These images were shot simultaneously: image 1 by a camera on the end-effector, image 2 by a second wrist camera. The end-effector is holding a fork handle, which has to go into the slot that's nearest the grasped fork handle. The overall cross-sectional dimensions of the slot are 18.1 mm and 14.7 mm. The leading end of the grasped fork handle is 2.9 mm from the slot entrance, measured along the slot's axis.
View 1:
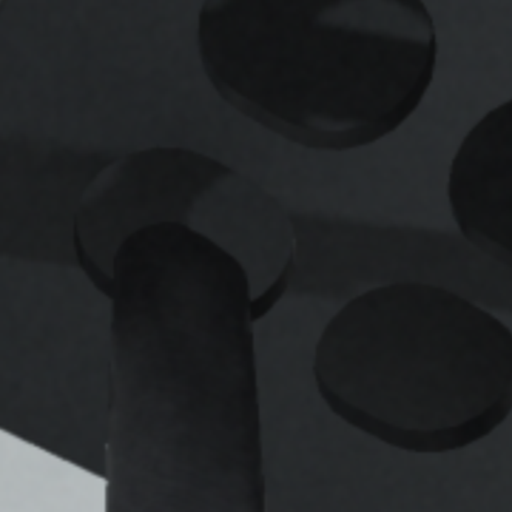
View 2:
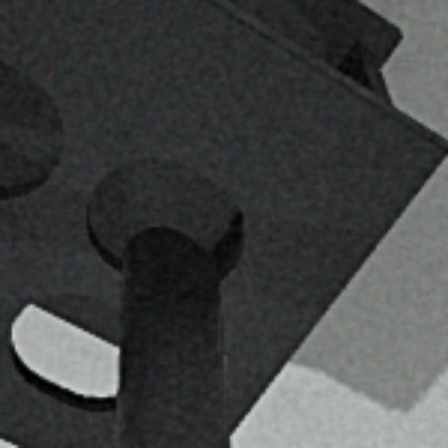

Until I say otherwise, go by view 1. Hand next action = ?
It's lined up and straight, so push it straight in.
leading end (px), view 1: (180, 253)
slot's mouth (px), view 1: (185, 244)
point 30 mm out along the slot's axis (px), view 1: (190, 459)
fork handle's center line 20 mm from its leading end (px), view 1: (183, 390)
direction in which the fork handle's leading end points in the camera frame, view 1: [-0.02, -0.63, 0.78]
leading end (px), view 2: (170, 248)
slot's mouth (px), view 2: (166, 228)
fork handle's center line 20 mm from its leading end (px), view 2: (172, 346)
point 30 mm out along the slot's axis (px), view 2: (168, 377)
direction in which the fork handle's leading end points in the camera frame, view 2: [-0.02, -0.65, 0.76]
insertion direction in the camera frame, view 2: [-0.02, -0.64, 0.76]
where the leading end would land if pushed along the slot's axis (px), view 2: (170, 235)
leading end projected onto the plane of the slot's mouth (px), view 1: (180, 235)
